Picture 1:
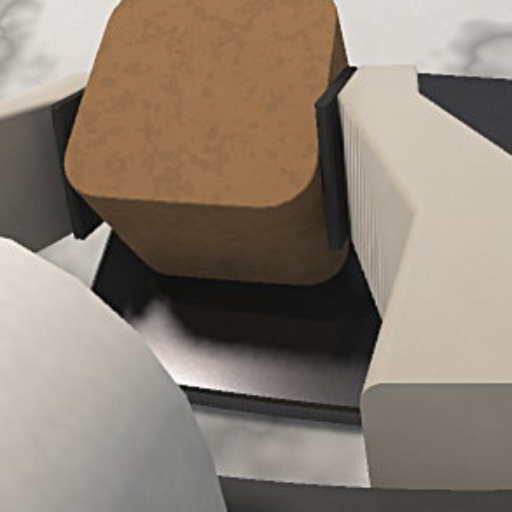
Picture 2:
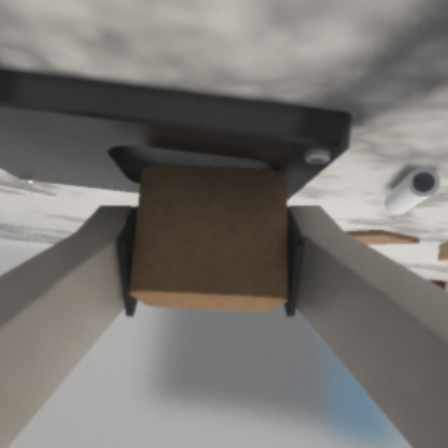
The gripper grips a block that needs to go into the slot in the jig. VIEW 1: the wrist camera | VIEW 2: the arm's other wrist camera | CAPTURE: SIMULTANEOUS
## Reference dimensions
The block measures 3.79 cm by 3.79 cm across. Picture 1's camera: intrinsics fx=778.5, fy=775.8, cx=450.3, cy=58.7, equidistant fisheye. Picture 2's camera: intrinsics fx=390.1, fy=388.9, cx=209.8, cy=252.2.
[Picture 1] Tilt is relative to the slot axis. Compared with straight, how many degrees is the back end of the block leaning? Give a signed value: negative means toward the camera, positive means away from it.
-8°

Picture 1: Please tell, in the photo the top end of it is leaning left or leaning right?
left

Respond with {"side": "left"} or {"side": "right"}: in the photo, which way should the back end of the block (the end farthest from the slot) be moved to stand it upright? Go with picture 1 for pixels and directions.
{"side": "right"}

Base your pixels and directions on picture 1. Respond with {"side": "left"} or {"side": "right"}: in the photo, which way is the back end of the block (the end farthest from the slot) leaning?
{"side": "left"}

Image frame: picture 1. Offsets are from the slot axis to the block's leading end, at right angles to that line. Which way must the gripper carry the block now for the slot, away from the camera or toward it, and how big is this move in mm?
Toward the camera, 4 mm.

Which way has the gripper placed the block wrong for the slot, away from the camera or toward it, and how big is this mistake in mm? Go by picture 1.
Away from the camera, 4 mm.

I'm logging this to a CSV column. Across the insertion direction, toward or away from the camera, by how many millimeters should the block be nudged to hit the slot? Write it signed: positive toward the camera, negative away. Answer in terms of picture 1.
4

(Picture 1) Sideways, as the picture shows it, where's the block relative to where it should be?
Too far left
